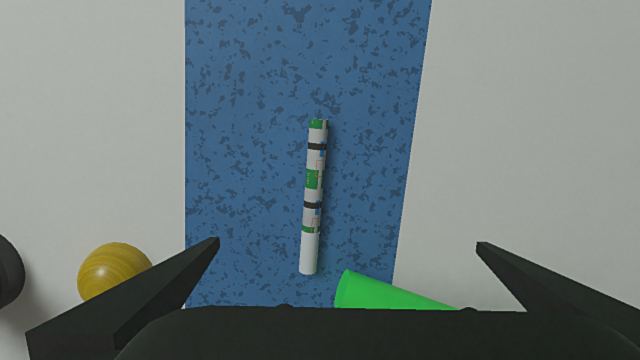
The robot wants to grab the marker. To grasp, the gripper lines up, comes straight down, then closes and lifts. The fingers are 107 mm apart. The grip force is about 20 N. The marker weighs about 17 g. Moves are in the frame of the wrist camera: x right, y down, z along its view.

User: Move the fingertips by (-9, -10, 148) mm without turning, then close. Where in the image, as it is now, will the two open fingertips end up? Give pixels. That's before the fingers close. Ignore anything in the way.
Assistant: (261, 198) and (384, 200)

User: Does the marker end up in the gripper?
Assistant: No.

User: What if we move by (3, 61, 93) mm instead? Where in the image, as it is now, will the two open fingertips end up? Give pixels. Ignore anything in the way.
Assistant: (264, 303) and (416, 306)

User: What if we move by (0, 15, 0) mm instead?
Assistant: (219, 277) and (476, 281)

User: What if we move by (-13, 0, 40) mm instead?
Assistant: (217, 228) and (415, 231)

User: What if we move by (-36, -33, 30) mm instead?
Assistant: (166, 165) and (376, 168)

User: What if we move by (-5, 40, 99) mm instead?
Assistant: (255, 271) and (403, 274)
